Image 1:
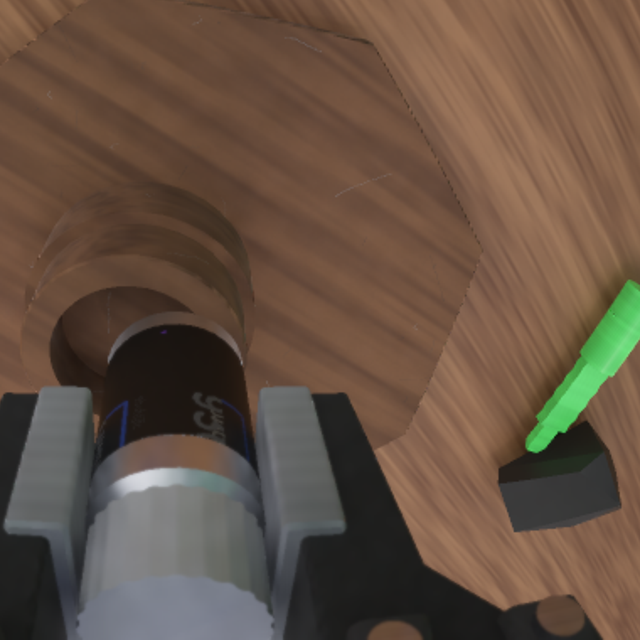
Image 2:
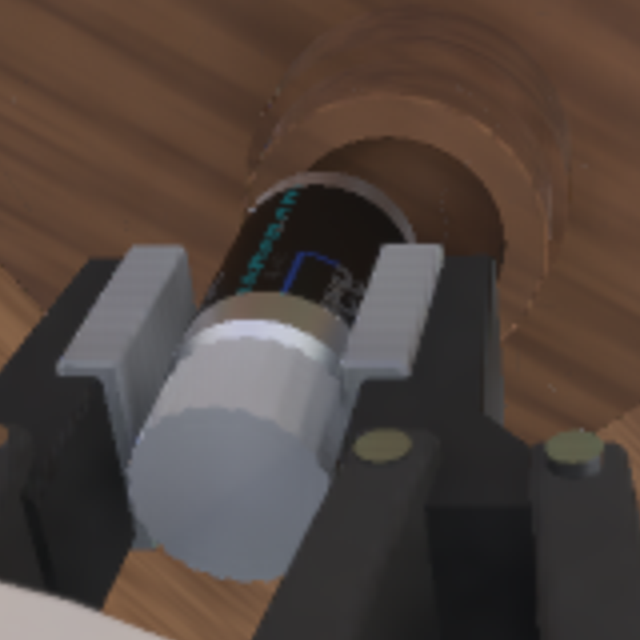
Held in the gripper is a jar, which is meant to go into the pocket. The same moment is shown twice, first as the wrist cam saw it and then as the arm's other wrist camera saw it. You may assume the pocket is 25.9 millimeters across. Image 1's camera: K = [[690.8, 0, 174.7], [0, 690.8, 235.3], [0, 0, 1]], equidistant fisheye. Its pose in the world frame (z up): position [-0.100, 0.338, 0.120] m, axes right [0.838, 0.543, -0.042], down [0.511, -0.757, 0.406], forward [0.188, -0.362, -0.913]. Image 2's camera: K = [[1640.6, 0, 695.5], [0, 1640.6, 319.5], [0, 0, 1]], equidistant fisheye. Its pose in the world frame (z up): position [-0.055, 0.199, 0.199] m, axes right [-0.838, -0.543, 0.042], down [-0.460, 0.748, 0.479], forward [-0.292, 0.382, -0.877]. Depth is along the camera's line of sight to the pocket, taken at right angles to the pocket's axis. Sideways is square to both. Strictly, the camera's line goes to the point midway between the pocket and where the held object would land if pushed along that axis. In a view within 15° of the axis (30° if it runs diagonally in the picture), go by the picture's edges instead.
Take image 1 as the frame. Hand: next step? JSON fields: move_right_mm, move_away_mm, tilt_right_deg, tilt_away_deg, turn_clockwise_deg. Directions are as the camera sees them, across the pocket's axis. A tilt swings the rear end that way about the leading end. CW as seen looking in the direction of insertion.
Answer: {"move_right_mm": -6.8, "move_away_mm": 0.8, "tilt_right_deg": -2, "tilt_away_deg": 1, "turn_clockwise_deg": 0}
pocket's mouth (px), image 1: (131, 359)
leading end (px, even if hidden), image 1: (175, 362)
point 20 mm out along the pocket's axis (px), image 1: (116, 444)
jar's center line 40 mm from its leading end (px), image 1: (175, 564)
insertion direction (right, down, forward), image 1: [0.04, -0.41, 0.91]
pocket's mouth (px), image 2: (392, 241)
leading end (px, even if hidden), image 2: (333, 245)
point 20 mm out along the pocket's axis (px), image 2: (369, 326)
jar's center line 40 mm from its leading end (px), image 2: (252, 439)
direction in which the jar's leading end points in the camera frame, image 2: [0.00, -0.49, 0.87]
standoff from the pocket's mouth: 0.5 mm
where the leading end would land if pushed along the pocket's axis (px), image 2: (333, 243)
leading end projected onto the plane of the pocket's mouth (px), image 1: (175, 360)
